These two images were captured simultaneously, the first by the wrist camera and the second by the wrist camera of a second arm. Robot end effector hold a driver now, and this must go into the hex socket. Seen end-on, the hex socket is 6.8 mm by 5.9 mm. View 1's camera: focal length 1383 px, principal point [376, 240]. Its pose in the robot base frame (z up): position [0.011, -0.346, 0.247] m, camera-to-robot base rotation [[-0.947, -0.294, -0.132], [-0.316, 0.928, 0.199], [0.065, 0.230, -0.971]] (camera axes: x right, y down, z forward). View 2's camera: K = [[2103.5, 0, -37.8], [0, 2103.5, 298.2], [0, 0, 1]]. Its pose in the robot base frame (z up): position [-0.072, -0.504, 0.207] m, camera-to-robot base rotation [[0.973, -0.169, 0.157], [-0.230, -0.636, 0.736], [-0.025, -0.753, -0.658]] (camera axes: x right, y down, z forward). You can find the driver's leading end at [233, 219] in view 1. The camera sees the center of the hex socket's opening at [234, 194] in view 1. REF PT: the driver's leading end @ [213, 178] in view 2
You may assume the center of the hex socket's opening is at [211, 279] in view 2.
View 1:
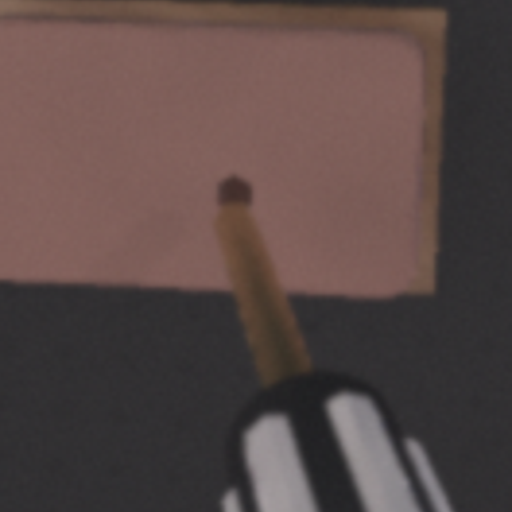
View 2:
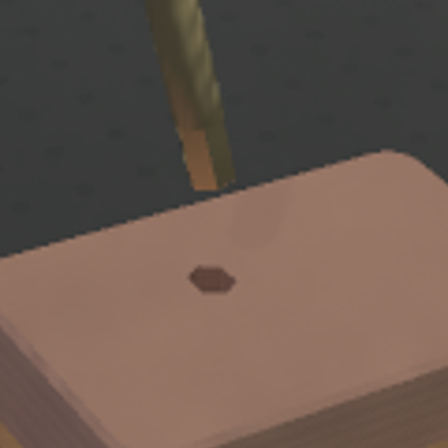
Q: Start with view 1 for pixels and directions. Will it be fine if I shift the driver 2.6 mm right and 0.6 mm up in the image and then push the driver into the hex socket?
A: No. That move goes the wrong way. Tilt the driver's back end 16 degrees left and 11 degrees up in the image, pivoting on its tip. Twist it 24 degrees counterclockwise, as seen from its back end. Move the driver 2.6 mm left and 0.6 mm up in the image. Then guide it straight in.
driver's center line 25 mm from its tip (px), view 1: [257, 289]
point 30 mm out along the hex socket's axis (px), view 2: [247, 91]
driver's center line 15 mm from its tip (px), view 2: [190, 83]
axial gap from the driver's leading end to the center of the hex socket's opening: 17.0 mm
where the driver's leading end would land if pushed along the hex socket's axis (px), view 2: [193, 282]
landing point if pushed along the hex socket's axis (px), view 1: [249, 198]

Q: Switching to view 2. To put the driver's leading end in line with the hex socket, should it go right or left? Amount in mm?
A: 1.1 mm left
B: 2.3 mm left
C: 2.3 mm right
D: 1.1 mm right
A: C

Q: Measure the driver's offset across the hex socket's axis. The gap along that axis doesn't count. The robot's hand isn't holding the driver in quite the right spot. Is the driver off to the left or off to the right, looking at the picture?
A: It's off to the left.
